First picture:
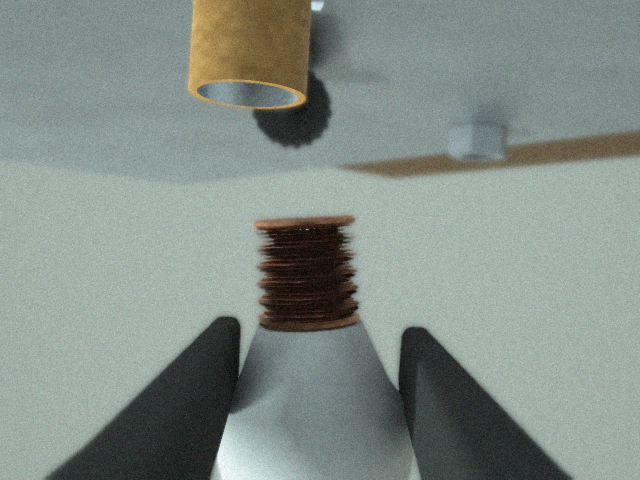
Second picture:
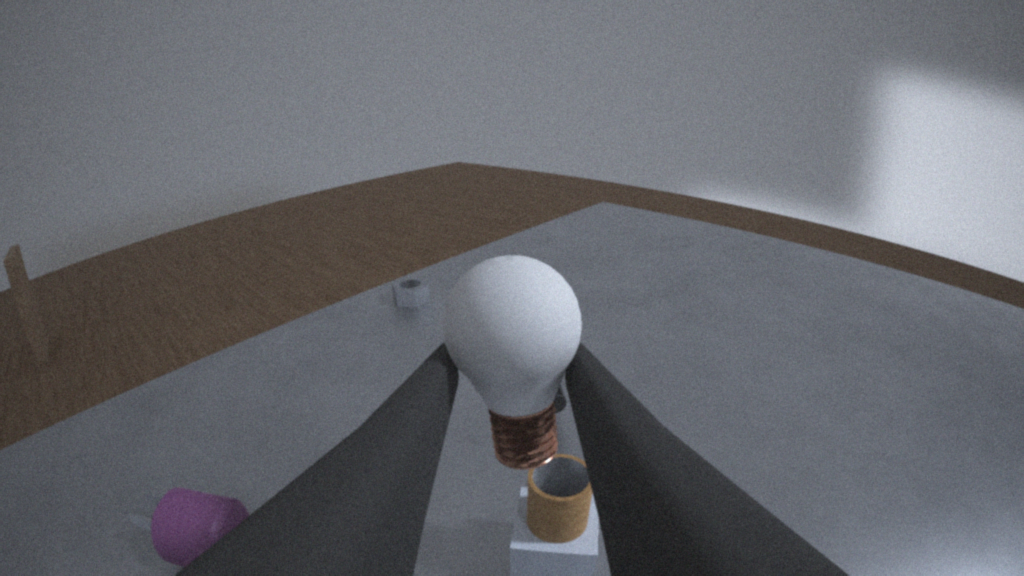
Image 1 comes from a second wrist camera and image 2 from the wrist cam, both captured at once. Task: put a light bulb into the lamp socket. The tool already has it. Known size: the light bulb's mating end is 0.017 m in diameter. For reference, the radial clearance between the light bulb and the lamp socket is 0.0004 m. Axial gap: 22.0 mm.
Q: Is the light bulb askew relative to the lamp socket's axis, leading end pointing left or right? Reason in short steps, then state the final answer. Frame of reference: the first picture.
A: Leading end at [304, 217]
30 mm back along its center line: [313, 402]
If it were straight, that would be at [293, 406]
The difference has a component of 20.6 px right
At about 6.24 px/mm, that's 20.6 / 6.24 = 3.3 mm
Its tail end leans asin(3.3 / 30) = 6° that way, so its leading end points left
So: left
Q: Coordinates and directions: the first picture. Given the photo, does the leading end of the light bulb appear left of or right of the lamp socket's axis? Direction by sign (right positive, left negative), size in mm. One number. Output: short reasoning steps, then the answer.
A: Leading end at [304, 217], lamp socket at [247, 95]
Gap along the axis ≈ 22.0 mm
Pushed straight in, it lands at [312, 81]
Its miss has a component of 63.5 px right
Scale that way ≈ 5.92 px/mm
Offset = 63.5 / 5.92 = 10.7 mm
So: 10.7
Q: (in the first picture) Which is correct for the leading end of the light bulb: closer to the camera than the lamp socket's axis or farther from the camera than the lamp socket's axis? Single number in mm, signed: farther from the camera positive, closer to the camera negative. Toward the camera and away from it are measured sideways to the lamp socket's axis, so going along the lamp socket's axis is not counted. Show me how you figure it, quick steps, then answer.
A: The first picture: leading end at [304, 217], lamp socket at [247, 95]
The second picture: leading end at [526, 451], lamp socket at [561, 476]
Let g be the gap along the axis, d the offset away from the first picture's camera, and s the offset to the right in the first picture
s ≈ 10.7 mm
In the first picture it looks 18.4 mm out along the axis: 0.97 g + 0.23 d - 0.01 s = 18.4
In the second picture it looks 5.9 mm out along the axis: 0.7 g + 0.71 d - 0.06 s = 5.9
Solving: g = 22.0 mm, d = -12.5 mm
So: -12.5
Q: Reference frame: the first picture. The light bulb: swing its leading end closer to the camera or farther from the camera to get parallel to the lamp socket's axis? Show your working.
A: Leading end at [304, 217]
30 mm back along its center line: [313, 402]
If it were straight, that would be at [293, 406]
The difference has a component of 3.2 px farther from the camera
At about 1.26 px/mm, that's 3.2 / 1.26 = 2.5 mm
Its tail end leans asin(2.5 / 30) = 5° that way, so its leading end points closer to the camera
So: farther
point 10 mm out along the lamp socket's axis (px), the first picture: [244, 151]
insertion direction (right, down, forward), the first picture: [0.06, -1.00, 0.04]
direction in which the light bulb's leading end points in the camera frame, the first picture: [-0.05, -1.00, -0.05]
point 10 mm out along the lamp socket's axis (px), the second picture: [563, 453]
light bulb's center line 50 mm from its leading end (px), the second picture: [505, 268]
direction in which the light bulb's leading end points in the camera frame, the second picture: [0.10, 0.94, 0.31]
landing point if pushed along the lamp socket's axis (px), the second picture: [525, 504]
